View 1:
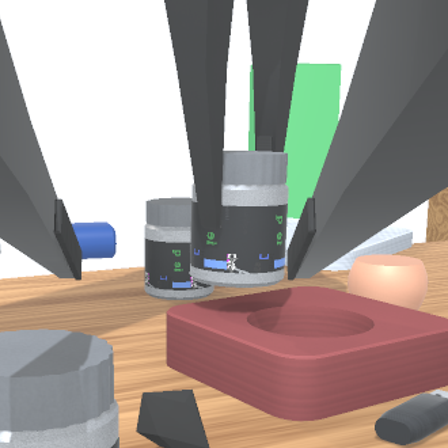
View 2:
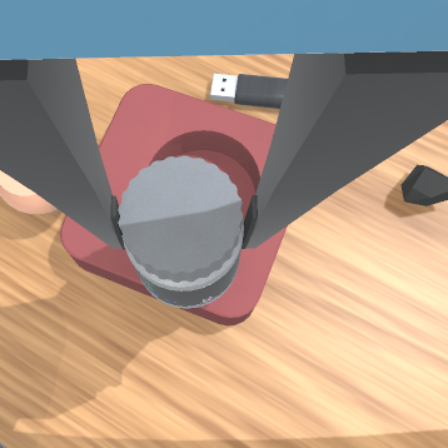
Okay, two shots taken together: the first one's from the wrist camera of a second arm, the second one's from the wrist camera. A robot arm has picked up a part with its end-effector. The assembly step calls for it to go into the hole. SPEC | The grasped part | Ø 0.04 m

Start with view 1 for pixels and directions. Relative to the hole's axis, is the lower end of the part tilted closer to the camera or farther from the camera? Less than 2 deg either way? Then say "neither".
neither
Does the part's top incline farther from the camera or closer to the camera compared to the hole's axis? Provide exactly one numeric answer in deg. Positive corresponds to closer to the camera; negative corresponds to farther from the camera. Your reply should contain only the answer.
-1
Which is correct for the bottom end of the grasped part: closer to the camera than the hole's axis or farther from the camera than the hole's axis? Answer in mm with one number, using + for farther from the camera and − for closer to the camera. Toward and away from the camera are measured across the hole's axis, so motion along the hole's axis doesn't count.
22.9
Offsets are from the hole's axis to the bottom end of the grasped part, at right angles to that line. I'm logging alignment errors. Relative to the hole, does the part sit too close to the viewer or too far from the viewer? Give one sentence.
It sits too far from the viewer.
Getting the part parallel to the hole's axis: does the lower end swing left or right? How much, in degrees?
1 deg right
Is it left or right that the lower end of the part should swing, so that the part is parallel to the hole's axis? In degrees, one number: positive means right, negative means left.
1
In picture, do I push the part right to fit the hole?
Yes
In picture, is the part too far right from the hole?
No
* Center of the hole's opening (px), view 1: (309, 320)
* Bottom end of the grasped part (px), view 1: (236, 279)
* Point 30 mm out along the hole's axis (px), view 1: (312, 246)
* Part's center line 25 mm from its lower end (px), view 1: (238, 221)
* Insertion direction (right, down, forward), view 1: [0.01, 0.97, 0.23]
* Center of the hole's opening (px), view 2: (202, 182)
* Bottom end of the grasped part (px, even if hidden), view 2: (187, 259)
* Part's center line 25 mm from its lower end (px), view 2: (184, 240)
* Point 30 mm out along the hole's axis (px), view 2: (203, 151)
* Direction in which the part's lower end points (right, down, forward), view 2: [0.10, 0.26, 0.96]
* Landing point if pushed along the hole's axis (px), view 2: (187, 266)
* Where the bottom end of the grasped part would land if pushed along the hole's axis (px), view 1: (235, 304)
